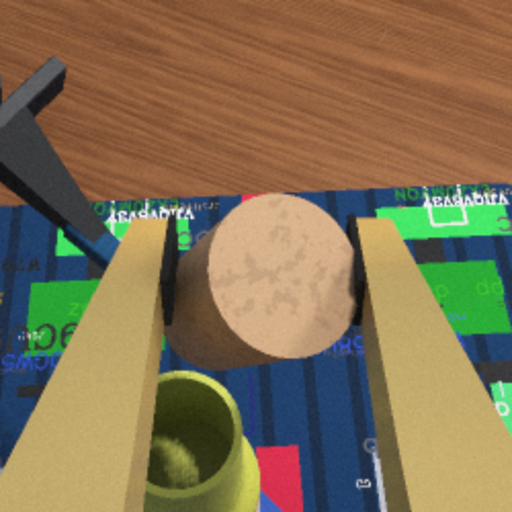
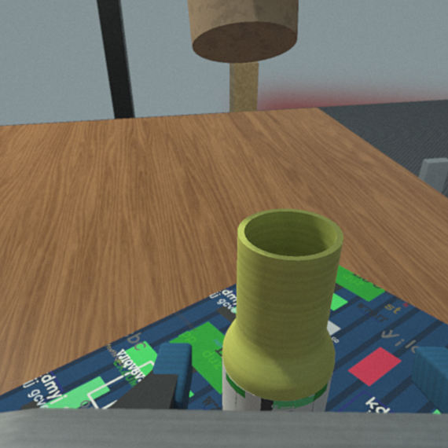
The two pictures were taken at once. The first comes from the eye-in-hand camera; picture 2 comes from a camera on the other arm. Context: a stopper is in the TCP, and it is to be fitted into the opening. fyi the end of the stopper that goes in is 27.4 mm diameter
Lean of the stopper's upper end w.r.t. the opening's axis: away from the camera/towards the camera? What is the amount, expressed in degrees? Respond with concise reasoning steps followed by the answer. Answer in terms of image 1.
Bottom at (215, 308)
30 mm back along its center line: (274, 279)
If it were straight, that would be at (209, 238)
The difference has a component of 43.4 px towards the camera
At about 4.95 px/mm, that's 43.4 / 4.95 = 8.8 mm
Its upper end leans asin(8.8 / 30) = 17° that way, so its bottom points away from the camera
Answer: towards, 17°
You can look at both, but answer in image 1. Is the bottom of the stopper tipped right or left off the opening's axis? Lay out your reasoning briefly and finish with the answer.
Bottom at (215, 308)
30 mm back along its center line: (274, 279)
If it were straight, that would be at (209, 238)
The difference has a component of 57.0 px right
At about 5.56 px/mm, that's 57.0 / 5.56 = 10.3 mm
Its upper end leans asin(10.3 / 30) = 20° that way, so its bottom points left
Answer: left
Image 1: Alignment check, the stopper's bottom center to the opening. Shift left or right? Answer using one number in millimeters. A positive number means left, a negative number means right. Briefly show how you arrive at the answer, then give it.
Bottom at (215, 308), opening at (178, 431)
Gap along the axis ≈ 50.5 mm
Pushed straight in, it lands at (222, 390)
Its miss has a component of 49.9 px right
Scale that way ≈ 3.89 px/mm
Offset = 49.9 / 3.89 = 12.8 mm
Answer: 12.8
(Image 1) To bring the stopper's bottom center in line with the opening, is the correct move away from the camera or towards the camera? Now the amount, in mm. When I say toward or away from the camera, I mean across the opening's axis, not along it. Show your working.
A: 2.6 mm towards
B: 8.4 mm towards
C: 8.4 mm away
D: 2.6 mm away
Image 1: bottom at (215, 308), opening at (178, 431)
Image 2: bottom at (244, 44), opening at (289, 231)
Let g be the gap along the axis, d the offset away from image 1's camera, and s the offset to the right in image 1
s ≈ 12.8 mm
In image 1 it looks 21.9 mm out along the axis: 0.3 g + 0.95 d - 0.09 s = 21.9
In image 2 it looks 44.3 mm out along the axis: 0.88 g - 0.4 d + 0.27 s = 44.3
Solving: g = 50.2 mm, d = 8.4 mm
Answer: B
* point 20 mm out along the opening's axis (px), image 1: (172, 406)
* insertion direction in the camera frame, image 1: [0.01, 0.55, 0.84]
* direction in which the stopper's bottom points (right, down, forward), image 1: [-0.38, 0.31, 0.87]
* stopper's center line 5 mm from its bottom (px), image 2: (243, 22)
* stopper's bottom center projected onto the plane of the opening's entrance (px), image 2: (240, 227)
